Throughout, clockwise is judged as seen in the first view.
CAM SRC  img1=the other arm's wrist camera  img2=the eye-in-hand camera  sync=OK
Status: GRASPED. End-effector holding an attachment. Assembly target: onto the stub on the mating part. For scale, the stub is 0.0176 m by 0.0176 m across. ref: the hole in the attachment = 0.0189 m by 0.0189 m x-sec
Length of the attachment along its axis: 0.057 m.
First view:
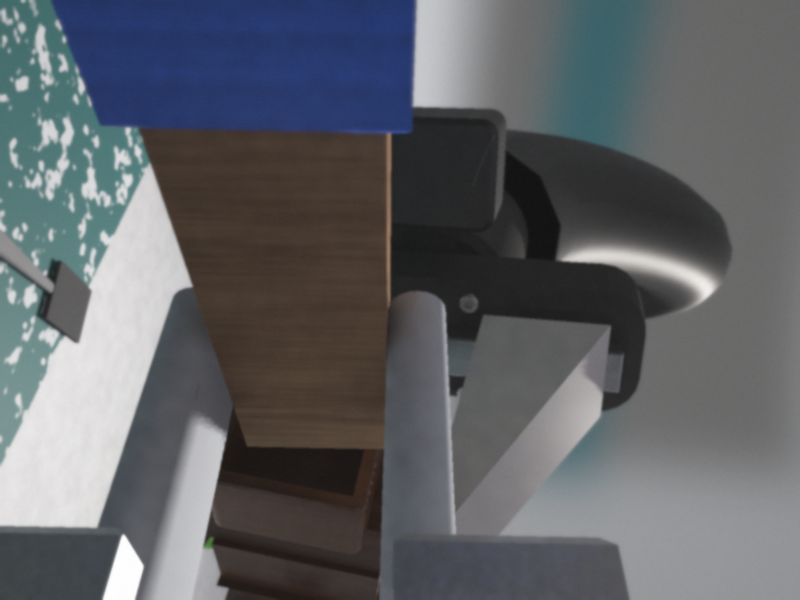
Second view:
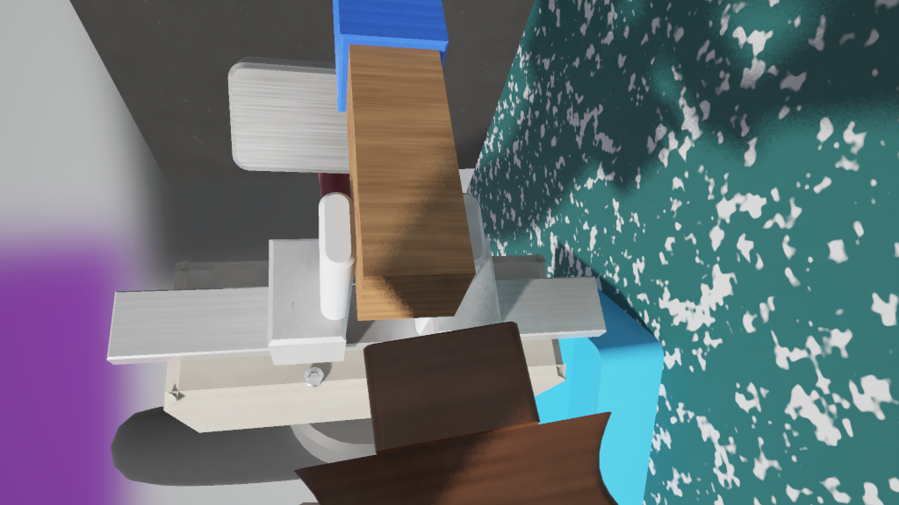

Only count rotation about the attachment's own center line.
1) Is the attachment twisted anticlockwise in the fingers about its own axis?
Yes

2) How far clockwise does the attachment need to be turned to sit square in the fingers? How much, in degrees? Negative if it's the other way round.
2
